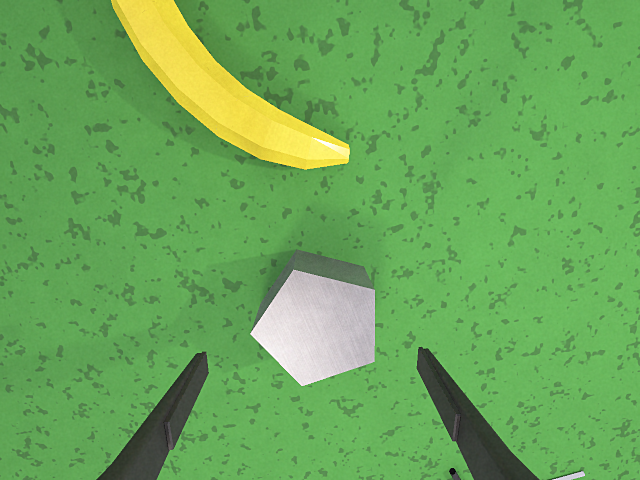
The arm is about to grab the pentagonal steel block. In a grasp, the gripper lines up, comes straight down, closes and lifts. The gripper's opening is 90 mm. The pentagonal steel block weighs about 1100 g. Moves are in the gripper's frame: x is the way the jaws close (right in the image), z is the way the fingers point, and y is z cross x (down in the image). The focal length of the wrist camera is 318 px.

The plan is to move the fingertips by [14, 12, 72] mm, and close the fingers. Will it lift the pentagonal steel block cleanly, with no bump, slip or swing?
No

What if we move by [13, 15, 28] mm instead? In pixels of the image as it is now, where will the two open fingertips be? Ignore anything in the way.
[251, 352] and [421, 348]

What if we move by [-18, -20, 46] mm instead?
[197, 277] and [361, 274]
